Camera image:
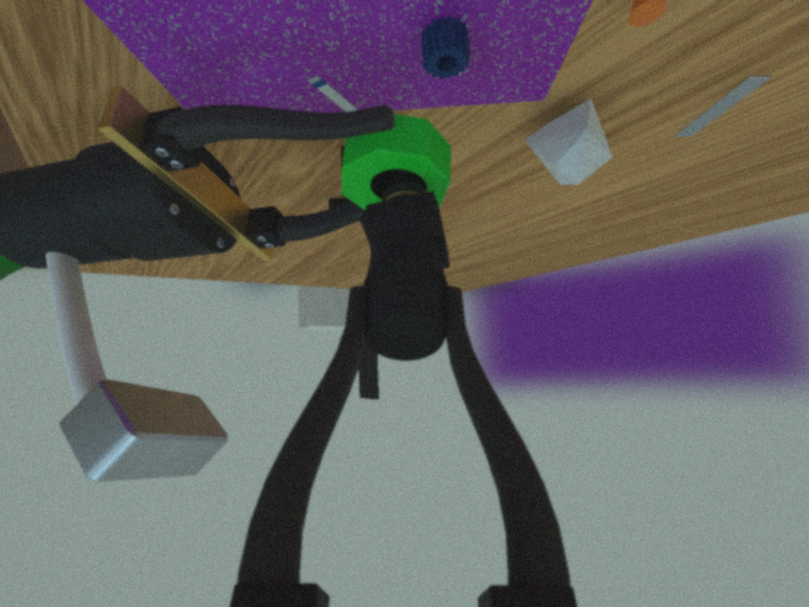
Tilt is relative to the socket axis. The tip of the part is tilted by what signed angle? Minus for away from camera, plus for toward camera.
-21.2°
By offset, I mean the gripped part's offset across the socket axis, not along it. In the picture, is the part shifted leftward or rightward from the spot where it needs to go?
It's shifted rightward.
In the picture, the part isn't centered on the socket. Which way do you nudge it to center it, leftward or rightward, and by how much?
Leftward, 3.9 mm
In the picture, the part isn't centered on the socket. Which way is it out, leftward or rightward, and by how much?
Rightward, 3.9 mm
